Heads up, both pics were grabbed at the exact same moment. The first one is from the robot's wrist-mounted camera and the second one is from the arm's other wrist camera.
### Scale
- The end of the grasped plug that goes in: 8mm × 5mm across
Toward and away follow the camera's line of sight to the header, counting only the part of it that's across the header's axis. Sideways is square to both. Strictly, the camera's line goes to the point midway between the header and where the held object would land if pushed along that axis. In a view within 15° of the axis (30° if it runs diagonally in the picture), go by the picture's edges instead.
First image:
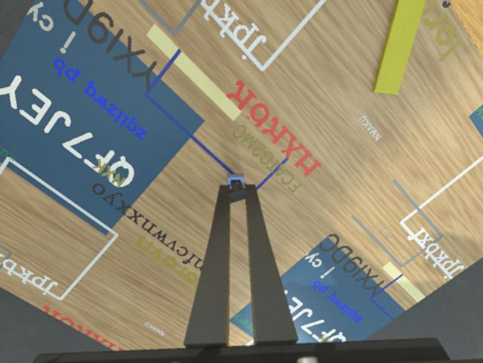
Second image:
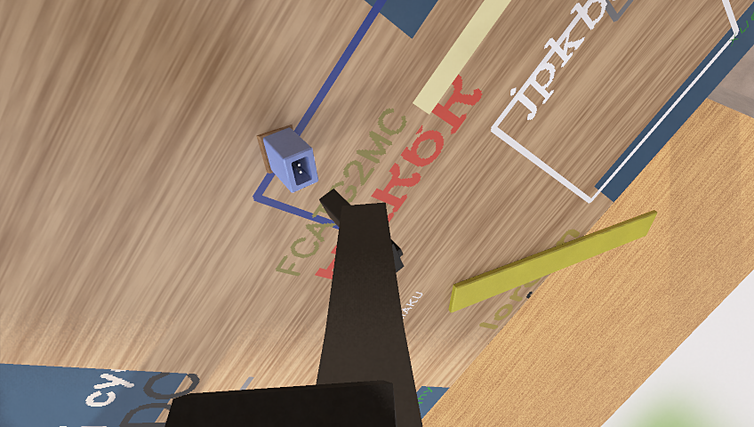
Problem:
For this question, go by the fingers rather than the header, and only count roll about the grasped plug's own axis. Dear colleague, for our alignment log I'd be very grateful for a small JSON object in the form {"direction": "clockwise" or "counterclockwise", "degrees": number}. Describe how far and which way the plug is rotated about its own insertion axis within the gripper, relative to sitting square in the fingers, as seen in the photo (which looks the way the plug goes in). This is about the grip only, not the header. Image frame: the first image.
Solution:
{"direction": "counterclockwise", "degrees": 15}

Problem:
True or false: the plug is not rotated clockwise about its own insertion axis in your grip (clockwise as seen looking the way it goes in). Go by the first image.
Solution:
True

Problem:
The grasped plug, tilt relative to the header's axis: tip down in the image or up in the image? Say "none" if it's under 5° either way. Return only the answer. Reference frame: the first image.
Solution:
none

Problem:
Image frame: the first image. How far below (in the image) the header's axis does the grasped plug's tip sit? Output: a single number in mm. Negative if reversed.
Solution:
-0.4

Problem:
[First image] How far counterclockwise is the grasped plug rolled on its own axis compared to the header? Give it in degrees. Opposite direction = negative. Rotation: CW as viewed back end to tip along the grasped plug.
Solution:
+15

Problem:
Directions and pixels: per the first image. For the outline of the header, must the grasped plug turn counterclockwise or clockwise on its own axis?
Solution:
clockwise

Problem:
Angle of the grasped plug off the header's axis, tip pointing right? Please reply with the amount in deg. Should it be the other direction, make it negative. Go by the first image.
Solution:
0

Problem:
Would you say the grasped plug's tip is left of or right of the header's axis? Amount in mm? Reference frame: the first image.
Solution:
1.4 mm right

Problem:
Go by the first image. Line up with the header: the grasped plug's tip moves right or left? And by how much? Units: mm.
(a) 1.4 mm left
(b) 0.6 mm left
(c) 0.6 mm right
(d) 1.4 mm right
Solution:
a
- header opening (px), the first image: x=235, y=183
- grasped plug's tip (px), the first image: x=237, y=186
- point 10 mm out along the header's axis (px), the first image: x=235, y=185
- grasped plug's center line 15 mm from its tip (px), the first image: x=237, y=191
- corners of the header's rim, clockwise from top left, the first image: x=230, y=179, x=241, y=179, x=241, y=186, x=230, y=186
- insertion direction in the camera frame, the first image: [-0.02, -0.17, 0.99]
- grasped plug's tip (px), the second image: x=331, y=202
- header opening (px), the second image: x=302, y=171
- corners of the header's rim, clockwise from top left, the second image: x=290, y=162, x=307, y=155, x=312, y=179, x=296, y=186
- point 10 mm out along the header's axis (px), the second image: x=318, y=188
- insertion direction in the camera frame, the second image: [-0.55, -0.52, 0.65]
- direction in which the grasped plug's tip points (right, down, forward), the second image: [-0.55, -0.52, 0.65]
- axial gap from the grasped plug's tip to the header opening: 16.0 mm
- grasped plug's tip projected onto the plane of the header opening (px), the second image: x=304, y=174
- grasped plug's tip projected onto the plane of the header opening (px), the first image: x=237, y=182
